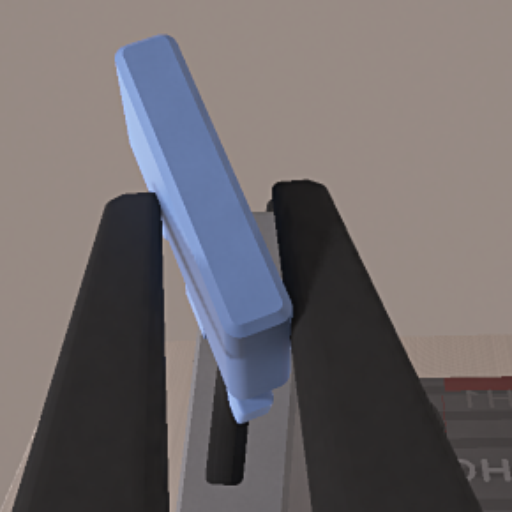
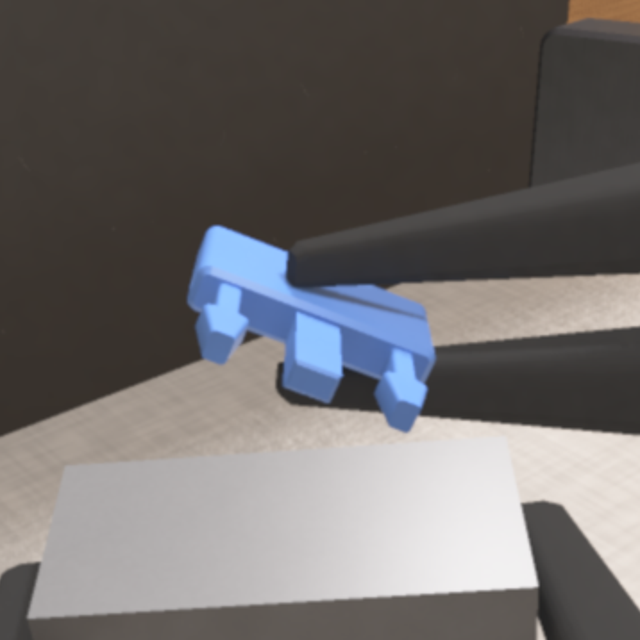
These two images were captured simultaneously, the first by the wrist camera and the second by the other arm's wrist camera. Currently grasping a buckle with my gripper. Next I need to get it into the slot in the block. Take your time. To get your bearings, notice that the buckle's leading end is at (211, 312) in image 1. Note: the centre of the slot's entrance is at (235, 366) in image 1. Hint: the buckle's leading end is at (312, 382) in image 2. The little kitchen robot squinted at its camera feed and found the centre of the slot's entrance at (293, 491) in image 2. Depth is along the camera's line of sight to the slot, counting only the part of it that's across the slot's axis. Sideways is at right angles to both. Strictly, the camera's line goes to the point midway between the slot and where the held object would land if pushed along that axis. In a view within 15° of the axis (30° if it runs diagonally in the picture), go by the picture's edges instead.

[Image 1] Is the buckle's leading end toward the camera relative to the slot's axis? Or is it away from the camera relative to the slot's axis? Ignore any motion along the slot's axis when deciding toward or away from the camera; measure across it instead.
Toward

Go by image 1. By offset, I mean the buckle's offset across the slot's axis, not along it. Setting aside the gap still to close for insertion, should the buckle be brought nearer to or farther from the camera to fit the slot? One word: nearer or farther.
farther

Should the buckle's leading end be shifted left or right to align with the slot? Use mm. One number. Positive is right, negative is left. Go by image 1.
0

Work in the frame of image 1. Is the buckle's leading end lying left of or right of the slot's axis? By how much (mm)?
0 mm

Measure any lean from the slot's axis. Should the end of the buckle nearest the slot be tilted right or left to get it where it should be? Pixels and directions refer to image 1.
right

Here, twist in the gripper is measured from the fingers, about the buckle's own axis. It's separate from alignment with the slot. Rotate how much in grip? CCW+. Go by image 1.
-17°

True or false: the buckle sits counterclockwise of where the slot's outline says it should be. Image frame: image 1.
True.

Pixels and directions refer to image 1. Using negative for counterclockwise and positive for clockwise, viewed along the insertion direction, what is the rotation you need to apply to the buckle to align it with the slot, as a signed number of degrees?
+27°

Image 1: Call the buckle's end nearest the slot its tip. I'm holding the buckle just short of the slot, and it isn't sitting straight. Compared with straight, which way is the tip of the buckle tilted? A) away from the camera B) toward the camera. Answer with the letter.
A

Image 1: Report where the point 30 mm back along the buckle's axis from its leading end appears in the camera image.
(201, 210)

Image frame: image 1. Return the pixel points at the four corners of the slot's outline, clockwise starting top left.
(228, 257), (264, 258), (242, 485), (204, 484)

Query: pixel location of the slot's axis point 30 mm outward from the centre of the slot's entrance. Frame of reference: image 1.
(196, 285)

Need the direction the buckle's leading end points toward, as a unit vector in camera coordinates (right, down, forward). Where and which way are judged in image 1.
[0.01, 0.55, 0.84]

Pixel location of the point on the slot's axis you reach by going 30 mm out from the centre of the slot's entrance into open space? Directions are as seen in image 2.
(294, 360)

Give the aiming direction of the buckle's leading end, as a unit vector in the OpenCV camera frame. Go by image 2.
[0.00, 0.44, -0.90]

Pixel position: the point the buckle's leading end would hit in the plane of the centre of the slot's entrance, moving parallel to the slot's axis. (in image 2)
(313, 501)

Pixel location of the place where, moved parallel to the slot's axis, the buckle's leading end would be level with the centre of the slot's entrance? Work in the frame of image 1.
(245, 381)

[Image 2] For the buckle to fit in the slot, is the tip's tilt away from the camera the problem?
No

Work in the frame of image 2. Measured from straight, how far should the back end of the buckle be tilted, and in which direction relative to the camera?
9°, toward the camera
